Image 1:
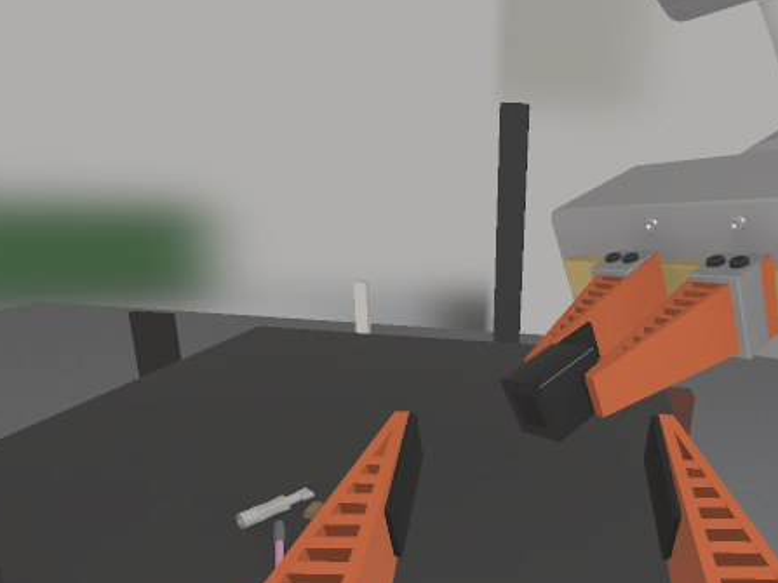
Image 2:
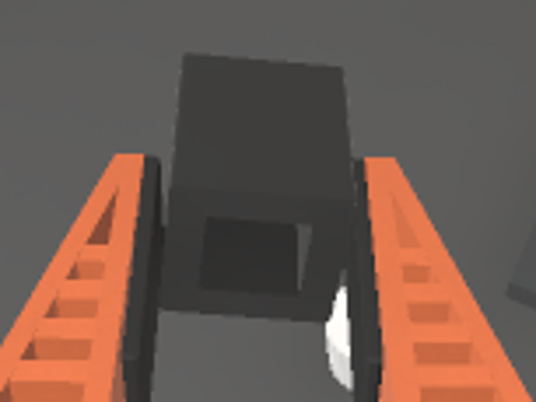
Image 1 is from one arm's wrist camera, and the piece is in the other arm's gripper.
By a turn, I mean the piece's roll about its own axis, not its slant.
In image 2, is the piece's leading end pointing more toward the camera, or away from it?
Away
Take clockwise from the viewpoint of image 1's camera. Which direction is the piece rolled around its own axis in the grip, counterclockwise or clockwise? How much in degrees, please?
Counterclockwise, 6°
